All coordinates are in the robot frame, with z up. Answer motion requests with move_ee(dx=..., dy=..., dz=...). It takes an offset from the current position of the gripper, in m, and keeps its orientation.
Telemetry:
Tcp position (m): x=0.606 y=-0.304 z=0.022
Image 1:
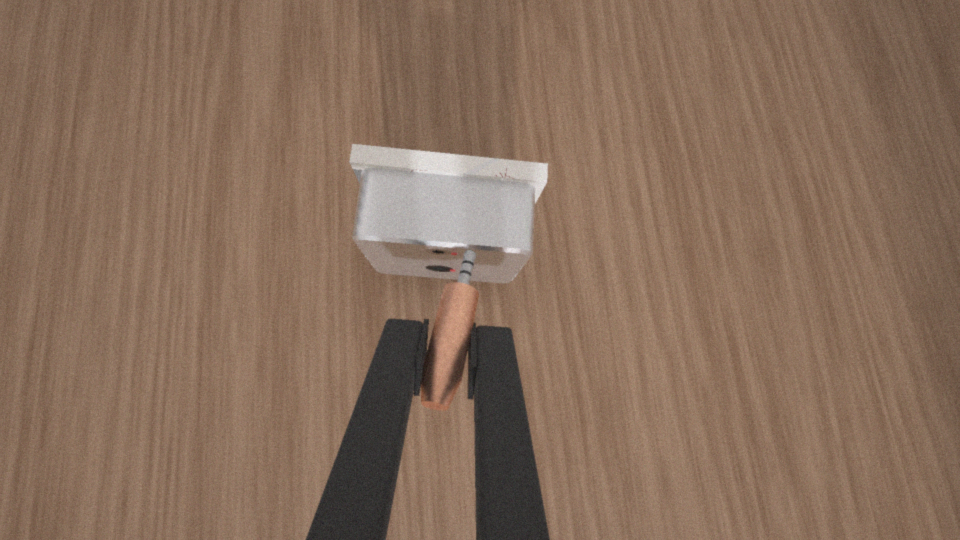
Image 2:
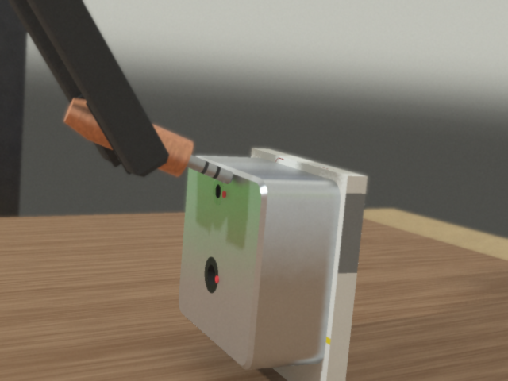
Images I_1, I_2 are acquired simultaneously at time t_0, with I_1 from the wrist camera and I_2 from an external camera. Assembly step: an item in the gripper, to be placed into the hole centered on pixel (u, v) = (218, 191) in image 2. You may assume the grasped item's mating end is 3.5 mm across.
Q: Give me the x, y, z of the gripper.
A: x=0.606 y=-0.304 z=0.022
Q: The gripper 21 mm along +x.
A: move_ee(dx=0.021, dy=0.000, dz=0.000)
